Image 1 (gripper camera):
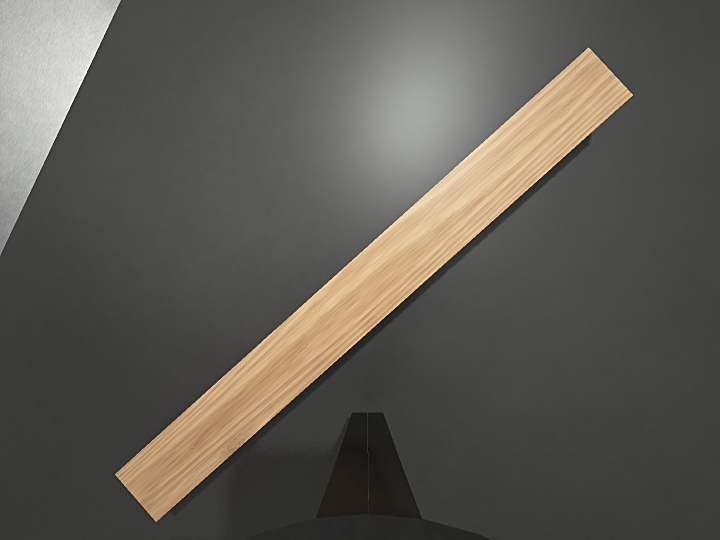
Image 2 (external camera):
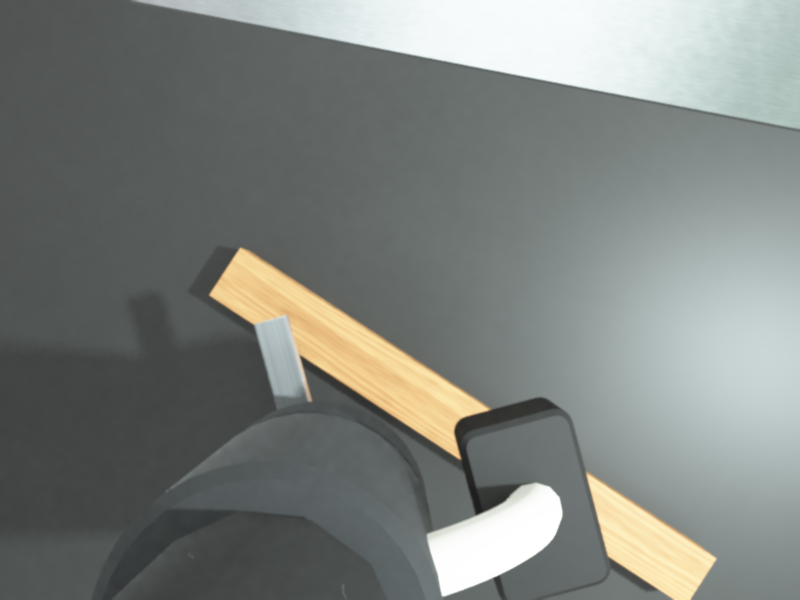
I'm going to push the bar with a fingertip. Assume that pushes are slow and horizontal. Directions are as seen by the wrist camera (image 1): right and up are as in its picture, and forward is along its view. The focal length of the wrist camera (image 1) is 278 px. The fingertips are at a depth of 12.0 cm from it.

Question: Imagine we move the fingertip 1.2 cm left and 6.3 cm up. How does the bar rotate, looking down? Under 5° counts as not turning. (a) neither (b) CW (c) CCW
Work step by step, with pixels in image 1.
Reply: The push goes from (367, 419) to (340, 275).
In image 1, it goes mostly up.
The center of mass is at (368, 286).
The push's line passes left of the center of mass.
Pushing up, left of the center of mass, turns it clockwise.
Answer: b
